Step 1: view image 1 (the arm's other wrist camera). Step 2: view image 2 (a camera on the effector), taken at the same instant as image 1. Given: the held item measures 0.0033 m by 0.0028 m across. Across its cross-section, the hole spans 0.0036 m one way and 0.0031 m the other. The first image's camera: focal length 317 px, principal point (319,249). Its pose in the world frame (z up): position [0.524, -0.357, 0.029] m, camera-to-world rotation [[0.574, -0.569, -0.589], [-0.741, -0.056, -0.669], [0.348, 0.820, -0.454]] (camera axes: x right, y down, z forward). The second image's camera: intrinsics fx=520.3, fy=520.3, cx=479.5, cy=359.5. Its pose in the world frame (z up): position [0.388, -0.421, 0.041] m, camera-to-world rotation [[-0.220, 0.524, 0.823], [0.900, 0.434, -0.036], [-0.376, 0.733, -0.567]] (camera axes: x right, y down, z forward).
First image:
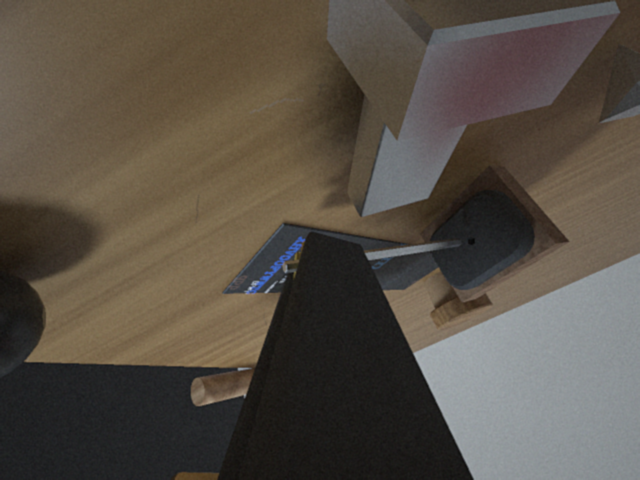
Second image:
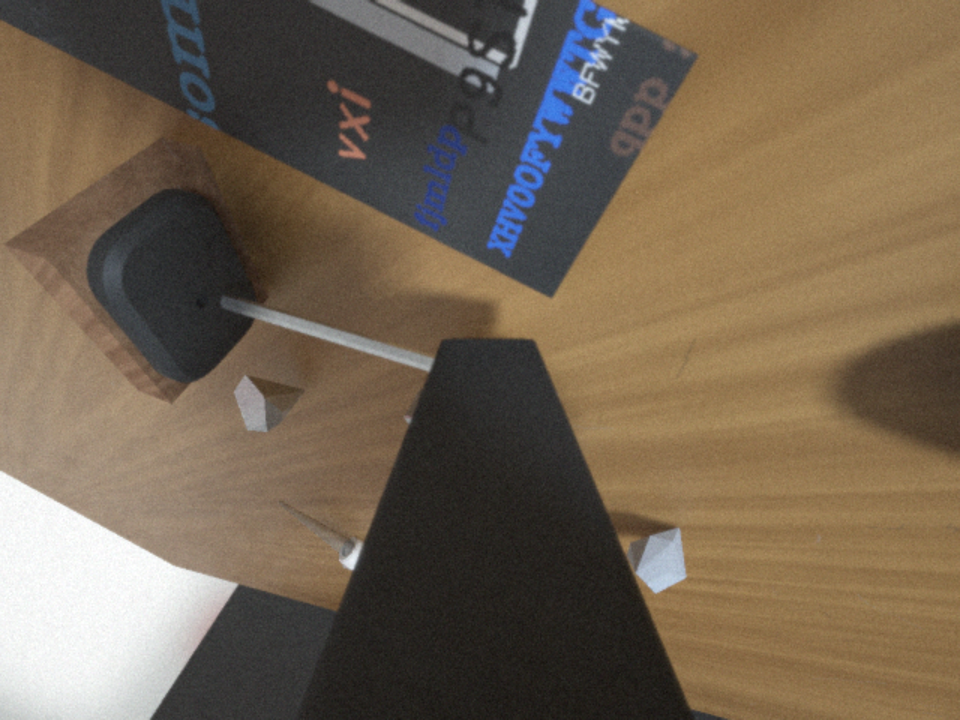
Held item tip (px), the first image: (458,242)
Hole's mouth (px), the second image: (202,300)
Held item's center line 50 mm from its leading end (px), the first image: (352,257)
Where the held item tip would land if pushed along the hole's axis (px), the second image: (203,293)
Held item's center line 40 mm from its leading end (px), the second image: (390,350)

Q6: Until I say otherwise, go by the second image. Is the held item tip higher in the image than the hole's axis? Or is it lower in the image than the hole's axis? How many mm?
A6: Higher, 1 mm

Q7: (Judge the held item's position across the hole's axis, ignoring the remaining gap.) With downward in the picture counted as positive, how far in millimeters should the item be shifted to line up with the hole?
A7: +1 mm
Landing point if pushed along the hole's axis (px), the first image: (467,241)
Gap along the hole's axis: 6 mm
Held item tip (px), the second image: (225,301)
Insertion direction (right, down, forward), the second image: [-0.93, -0.30, 0.23]

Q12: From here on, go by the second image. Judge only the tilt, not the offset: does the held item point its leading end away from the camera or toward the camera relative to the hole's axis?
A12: Away

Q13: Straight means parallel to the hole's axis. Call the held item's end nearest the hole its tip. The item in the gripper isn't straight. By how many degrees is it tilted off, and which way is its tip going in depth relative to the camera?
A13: 2°, tip away from the camera
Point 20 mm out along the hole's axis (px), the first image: (437,244)
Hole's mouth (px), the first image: (471,241)
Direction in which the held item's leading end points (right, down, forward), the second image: [-0.93, -0.27, 0.27]

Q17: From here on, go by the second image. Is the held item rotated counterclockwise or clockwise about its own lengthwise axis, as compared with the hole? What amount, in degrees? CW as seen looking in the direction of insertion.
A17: Hard to tell from this view: probably between 20° clockwise and 10° counterclockwise. I'd look again from closer, or from another side.
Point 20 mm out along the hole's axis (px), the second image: (280,326)

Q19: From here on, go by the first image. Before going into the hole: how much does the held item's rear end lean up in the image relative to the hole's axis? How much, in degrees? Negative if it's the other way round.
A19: -1

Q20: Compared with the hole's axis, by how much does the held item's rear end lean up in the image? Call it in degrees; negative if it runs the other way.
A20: -1
